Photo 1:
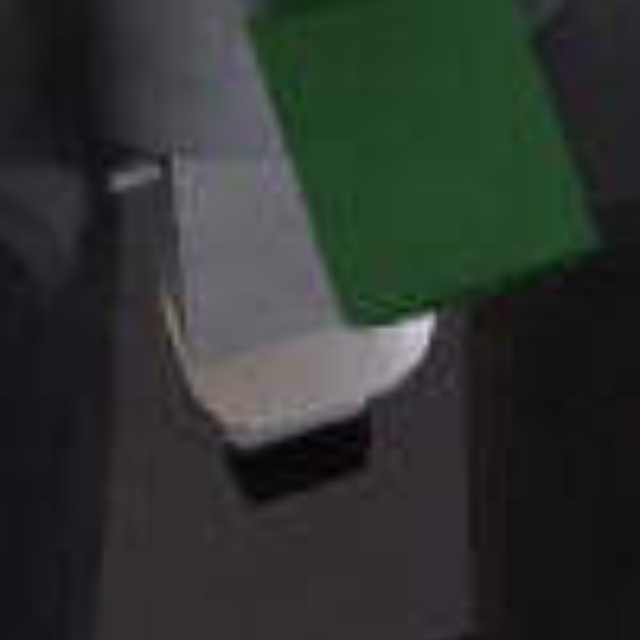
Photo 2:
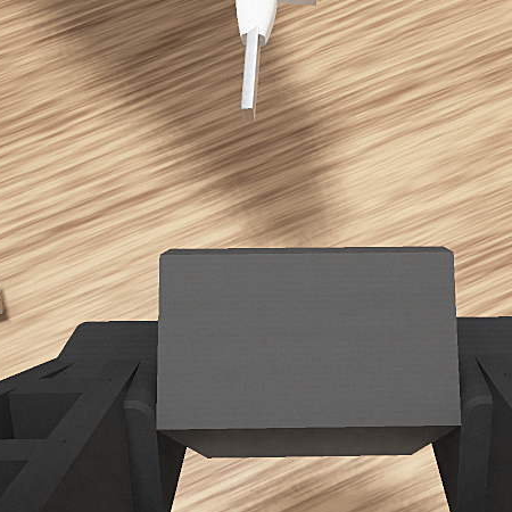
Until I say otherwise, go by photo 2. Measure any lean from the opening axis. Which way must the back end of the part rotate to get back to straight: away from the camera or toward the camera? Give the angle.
Away from the camera, 2°
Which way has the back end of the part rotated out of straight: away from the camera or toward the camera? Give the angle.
Toward the camera, 2°
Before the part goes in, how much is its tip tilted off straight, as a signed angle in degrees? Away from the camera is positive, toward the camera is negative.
+2°
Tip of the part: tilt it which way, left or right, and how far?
4° to the right
